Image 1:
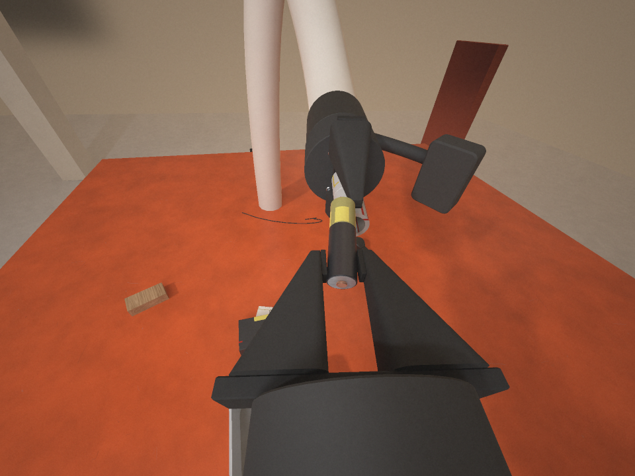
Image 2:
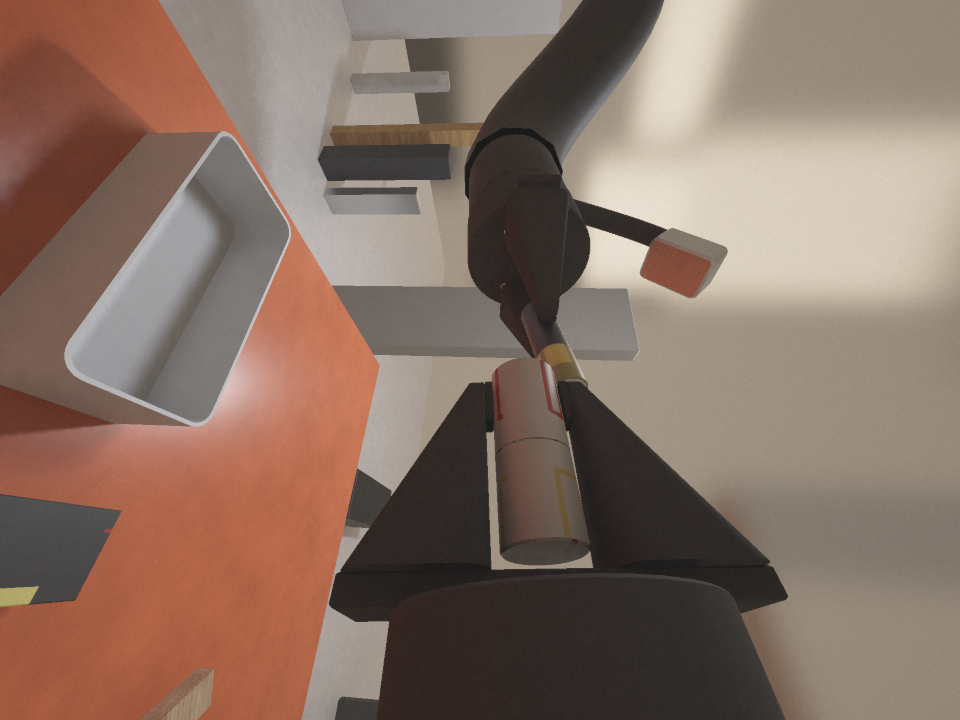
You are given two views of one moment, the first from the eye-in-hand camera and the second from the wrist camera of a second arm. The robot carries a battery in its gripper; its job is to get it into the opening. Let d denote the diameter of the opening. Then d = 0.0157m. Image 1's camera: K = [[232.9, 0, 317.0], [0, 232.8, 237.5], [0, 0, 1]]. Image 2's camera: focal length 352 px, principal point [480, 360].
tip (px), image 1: [342, 205]
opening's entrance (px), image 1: [353, 225]
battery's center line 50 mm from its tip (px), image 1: [341, 282]
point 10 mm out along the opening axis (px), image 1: [354, 236]
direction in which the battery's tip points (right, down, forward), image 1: [0.08, -0.79, 0.60]
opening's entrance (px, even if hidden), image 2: [522, 379]
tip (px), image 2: [569, 391]
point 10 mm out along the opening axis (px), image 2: [519, 357]
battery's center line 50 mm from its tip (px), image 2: [536, 313]
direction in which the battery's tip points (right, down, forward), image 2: [0.12, 0.66, -0.75]
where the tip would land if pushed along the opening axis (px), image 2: [569, 394]
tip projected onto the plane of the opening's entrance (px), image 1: [342, 204]
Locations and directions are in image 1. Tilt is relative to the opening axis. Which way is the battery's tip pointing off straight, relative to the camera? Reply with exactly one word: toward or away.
toward
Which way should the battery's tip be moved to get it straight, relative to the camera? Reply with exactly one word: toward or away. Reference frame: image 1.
away
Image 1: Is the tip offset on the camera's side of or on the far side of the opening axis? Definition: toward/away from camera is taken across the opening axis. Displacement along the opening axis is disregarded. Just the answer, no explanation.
camera's side
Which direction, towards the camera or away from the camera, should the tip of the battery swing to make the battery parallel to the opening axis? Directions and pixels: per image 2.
away
